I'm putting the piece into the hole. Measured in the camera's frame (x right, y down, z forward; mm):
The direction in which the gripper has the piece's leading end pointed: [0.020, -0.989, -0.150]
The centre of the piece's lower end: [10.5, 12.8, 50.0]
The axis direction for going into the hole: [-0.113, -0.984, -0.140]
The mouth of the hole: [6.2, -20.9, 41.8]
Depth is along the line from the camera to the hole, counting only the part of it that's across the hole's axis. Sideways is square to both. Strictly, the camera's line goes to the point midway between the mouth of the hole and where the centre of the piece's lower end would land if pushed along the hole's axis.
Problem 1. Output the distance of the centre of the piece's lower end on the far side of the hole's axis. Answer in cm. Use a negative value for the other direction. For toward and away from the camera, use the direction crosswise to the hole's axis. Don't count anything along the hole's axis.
0.33
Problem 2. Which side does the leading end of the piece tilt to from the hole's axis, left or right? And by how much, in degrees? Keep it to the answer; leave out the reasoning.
right, 8°
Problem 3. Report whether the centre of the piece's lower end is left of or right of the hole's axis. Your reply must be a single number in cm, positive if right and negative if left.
-0.02
